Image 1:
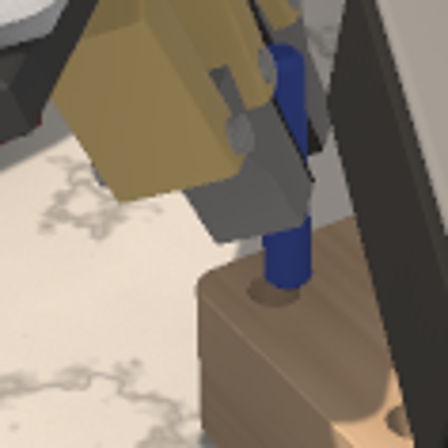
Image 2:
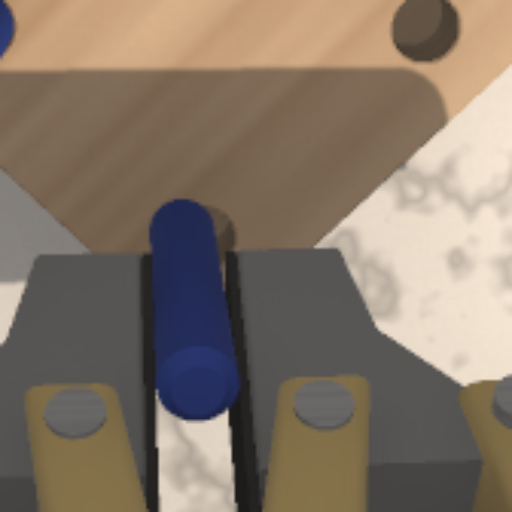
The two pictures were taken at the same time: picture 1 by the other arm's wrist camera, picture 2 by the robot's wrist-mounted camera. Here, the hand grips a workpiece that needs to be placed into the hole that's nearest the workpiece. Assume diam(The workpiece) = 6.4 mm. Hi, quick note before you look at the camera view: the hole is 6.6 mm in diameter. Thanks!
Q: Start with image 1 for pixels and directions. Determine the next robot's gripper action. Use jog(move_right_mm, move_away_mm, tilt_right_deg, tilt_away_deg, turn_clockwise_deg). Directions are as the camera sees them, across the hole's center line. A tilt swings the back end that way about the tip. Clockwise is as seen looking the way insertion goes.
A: jog(-2.0, -1.7, 2, 0, 0)
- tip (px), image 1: (288, 280)
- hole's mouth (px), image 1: (273, 290)
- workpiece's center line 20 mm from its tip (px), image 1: (283, 155)
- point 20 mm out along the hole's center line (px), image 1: (272, 165)
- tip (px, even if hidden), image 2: (181, 225)
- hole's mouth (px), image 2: (202, 239)
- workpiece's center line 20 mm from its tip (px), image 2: (189, 307)
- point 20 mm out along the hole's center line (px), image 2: (210, 316)
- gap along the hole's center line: 0.4 mm
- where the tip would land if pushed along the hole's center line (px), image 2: (181, 224)
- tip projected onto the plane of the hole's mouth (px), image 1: (288, 283)
